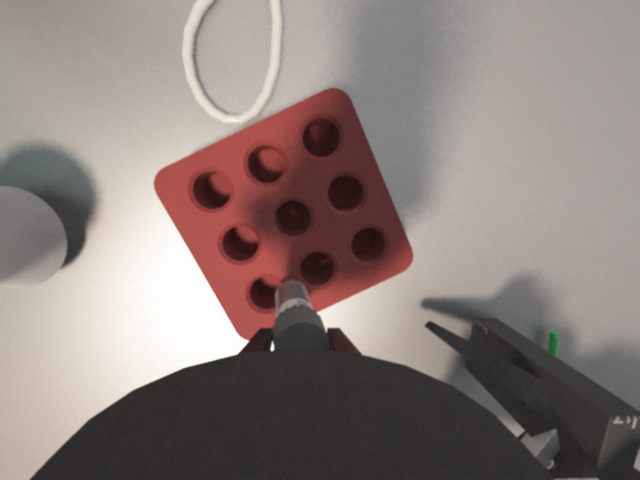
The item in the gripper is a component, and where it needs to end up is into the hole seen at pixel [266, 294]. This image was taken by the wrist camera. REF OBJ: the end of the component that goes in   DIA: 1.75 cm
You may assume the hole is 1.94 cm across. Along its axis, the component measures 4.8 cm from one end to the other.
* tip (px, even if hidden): [291, 294]
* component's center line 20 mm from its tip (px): [294, 312]
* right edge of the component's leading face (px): [305, 295]
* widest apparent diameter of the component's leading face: 29 px
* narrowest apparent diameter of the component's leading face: 26 px
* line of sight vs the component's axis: 25 degrees
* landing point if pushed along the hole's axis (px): [291, 292]
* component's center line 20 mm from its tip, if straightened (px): [291, 310]
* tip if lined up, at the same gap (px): [266, 296]

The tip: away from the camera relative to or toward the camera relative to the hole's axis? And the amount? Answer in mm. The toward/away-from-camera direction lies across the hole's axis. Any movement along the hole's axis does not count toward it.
toward, 3 mm

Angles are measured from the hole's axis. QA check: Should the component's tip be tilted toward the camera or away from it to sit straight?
The tip should be tilted 2° away from the camera.

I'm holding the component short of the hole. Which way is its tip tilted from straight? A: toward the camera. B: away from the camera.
A

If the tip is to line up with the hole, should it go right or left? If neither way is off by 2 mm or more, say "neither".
left

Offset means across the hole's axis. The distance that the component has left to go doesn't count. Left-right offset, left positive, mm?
-13 mm

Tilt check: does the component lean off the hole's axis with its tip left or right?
left

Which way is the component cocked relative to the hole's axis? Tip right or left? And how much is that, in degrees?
left, 5 degrees
